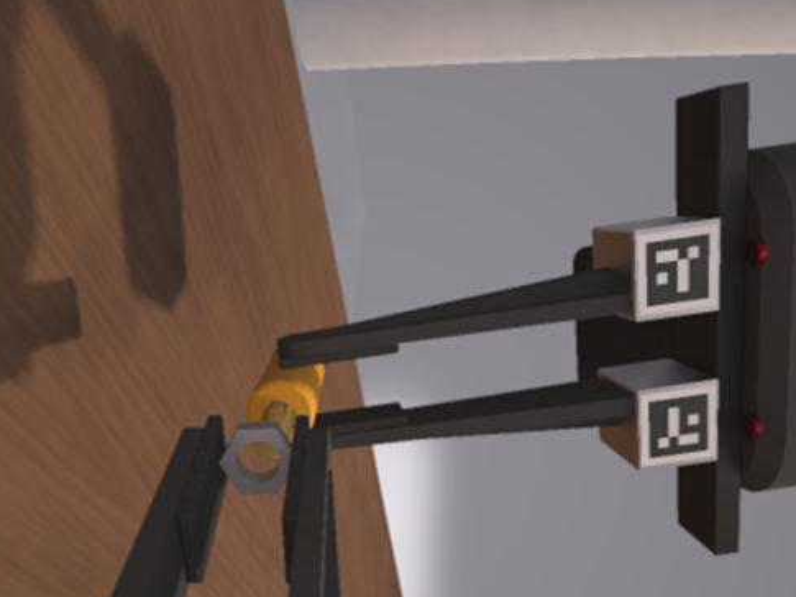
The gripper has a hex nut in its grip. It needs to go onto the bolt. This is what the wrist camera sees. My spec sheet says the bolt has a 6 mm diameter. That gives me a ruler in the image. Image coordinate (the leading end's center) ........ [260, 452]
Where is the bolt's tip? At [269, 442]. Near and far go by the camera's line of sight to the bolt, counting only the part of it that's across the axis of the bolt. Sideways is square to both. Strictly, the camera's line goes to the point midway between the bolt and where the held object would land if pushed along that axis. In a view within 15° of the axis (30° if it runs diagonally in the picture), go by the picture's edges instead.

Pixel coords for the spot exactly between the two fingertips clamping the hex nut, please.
[261, 445]
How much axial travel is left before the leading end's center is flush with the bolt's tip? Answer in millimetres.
12 mm
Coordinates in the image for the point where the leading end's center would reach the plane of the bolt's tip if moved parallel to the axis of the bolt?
[269, 430]
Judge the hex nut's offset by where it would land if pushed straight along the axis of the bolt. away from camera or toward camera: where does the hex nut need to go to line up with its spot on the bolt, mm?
away from camera, 2 mm
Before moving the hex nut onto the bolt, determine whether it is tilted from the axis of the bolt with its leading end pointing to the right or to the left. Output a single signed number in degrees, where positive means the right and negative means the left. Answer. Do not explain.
-3
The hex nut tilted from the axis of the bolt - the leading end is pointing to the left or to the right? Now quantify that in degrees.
Left, 3°
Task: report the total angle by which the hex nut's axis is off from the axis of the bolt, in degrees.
5°
